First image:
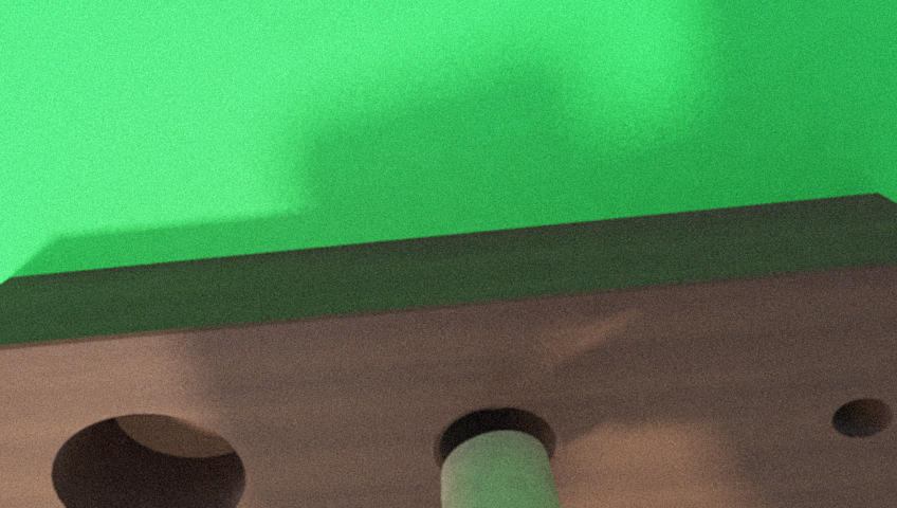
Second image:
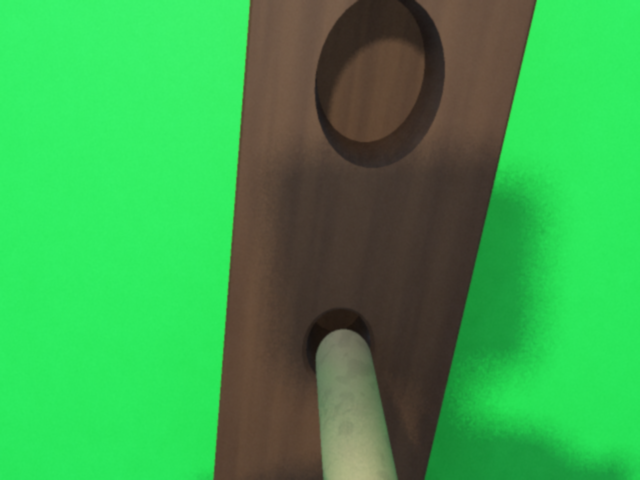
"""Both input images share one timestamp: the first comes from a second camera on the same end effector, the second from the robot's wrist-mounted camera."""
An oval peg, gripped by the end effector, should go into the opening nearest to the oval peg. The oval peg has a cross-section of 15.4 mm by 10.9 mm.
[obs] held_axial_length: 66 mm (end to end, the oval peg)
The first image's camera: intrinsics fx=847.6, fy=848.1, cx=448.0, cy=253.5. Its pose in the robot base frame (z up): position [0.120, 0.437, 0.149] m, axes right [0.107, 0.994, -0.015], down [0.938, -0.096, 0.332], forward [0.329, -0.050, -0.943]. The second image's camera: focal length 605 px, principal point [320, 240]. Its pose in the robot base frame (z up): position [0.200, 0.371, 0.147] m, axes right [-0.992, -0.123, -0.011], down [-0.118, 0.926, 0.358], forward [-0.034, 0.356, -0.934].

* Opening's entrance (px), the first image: [498, 448]
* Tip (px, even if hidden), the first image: [493, 464]
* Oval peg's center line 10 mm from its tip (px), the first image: [499, 502]
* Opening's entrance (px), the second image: [338, 349]
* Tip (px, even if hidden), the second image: [343, 360]
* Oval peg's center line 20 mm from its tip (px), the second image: [353, 431]
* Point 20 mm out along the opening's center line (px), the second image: [340, 410]
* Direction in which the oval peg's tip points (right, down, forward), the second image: [-0.05, -0.41, 0.91]
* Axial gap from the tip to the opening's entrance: 5 mm
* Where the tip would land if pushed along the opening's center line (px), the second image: [342, 346]
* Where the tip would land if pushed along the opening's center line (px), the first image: [492, 444]
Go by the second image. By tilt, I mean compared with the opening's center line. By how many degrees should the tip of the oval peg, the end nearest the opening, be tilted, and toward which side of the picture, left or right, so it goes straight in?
3° to the right
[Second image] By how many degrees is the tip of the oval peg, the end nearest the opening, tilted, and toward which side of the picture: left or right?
3° to the left
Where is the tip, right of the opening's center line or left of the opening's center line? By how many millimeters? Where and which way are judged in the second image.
1 mm right
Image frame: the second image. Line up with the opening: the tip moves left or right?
Left
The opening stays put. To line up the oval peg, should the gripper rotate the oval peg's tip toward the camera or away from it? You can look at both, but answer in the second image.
Rotate the tip 3° away from the camera.
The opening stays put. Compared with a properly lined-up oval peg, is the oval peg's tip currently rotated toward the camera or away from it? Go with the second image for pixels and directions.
The tip is rotated 3° toward the camera.
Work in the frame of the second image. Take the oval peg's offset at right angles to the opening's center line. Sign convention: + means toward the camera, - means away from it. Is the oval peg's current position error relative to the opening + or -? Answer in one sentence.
The error is +.
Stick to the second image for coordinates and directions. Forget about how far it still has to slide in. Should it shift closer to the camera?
No
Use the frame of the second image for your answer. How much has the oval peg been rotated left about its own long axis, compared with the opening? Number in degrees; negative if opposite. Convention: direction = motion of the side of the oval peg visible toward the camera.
12
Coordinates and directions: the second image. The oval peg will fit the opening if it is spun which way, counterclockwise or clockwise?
clockwise
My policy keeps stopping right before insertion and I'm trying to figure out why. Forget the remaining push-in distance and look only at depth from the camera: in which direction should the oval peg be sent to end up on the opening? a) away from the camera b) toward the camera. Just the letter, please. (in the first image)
a
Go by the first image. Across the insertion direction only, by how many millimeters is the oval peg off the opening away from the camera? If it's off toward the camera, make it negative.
-1 mm
